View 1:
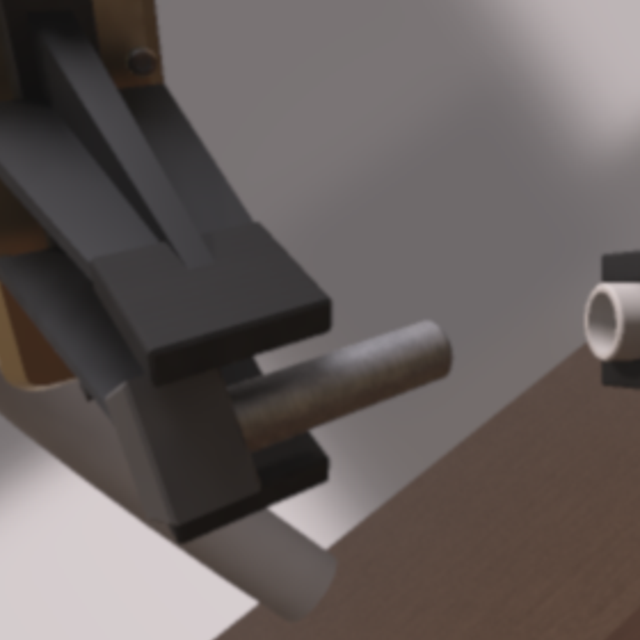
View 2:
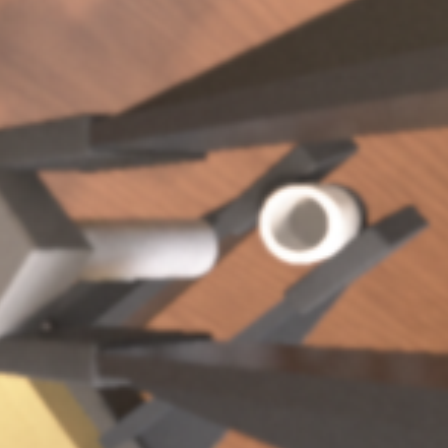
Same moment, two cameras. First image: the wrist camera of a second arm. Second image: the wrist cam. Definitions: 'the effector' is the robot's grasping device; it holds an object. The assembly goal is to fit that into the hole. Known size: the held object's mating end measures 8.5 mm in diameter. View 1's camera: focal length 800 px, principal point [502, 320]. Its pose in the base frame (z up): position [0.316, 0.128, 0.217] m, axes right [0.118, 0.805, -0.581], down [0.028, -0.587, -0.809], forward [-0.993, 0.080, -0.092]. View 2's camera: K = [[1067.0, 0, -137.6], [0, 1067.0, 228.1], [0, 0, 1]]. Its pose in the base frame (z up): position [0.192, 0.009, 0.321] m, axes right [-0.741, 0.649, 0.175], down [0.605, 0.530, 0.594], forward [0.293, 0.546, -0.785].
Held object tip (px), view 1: [439, 347]
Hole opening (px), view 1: [601, 322]
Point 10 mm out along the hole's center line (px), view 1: [544, 324]
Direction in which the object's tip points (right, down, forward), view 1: [0.78, -0.28, 0.56]
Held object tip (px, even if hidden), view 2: [196, 246]
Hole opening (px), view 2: [298, 223]
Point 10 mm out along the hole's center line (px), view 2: [281, 226]
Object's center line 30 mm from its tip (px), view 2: [43, 250]
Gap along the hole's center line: 29.1 mm
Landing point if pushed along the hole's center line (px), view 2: [257, 234]
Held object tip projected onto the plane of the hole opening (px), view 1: [621, 340]

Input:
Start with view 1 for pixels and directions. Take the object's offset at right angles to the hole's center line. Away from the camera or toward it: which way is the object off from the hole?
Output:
toward

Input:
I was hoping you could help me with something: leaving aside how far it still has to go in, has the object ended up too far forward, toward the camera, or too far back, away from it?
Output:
forward

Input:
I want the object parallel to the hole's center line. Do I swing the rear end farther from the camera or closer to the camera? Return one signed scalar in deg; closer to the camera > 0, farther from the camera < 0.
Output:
-14

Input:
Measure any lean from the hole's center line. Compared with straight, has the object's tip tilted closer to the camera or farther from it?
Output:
Farther from the camera.

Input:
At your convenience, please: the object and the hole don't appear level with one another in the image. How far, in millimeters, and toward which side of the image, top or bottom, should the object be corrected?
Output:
Toward the top, 2.9 mm

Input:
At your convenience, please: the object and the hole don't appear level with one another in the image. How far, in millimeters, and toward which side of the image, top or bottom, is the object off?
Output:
Toward the bottom, 2.9 mm
